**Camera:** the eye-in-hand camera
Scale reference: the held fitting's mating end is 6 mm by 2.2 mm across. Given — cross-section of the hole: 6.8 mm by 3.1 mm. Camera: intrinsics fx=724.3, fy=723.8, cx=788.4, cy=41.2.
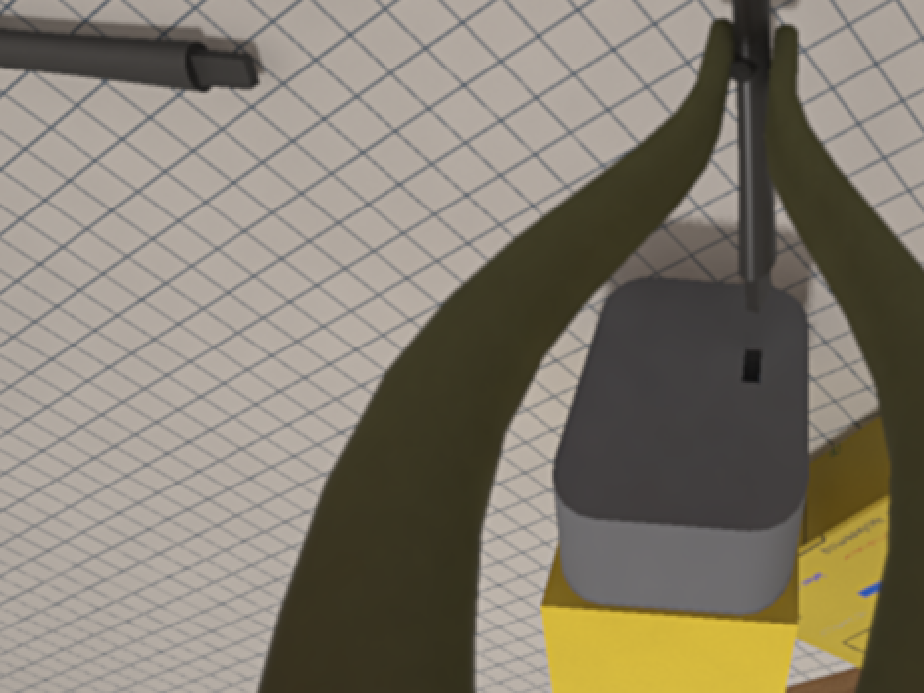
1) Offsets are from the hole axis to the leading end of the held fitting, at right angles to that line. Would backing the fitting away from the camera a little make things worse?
Yes
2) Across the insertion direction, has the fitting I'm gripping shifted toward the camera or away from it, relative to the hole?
It has shifted away from the camera.
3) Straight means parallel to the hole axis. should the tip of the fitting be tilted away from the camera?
yes
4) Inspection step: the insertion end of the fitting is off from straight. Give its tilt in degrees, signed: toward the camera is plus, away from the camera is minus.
3°
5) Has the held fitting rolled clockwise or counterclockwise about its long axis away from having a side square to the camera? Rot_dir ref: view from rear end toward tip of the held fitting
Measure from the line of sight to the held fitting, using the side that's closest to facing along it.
clockwise
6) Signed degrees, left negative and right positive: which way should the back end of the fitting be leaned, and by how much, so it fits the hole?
+5°
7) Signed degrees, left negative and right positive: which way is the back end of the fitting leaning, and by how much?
-5°
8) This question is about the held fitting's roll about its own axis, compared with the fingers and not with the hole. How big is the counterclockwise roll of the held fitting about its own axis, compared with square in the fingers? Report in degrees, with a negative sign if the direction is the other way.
-18
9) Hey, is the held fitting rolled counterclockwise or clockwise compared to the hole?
clockwise
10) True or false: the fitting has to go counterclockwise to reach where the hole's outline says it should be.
True.
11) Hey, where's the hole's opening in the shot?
(752, 365)
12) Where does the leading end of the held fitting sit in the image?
(759, 299)
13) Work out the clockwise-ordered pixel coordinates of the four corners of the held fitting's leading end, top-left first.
(759, 285), (771, 288), (758, 314), (746, 310)
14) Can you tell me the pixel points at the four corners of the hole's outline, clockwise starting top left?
(745, 348), (762, 349), (759, 383), (742, 381)
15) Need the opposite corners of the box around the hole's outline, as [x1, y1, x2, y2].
[742, 348, 762, 383]
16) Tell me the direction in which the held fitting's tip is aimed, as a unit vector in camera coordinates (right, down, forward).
[0.00, 0.91, 0.42]
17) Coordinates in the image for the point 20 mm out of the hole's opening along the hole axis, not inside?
(760, 284)
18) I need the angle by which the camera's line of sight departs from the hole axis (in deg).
37°
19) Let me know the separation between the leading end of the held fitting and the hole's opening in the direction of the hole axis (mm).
15 mm
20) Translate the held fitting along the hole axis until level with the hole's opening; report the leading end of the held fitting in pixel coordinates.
(753, 359)
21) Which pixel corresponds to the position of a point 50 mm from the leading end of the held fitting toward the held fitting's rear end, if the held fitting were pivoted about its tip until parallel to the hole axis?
(785, 39)
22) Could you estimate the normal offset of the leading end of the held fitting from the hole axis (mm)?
1 mm
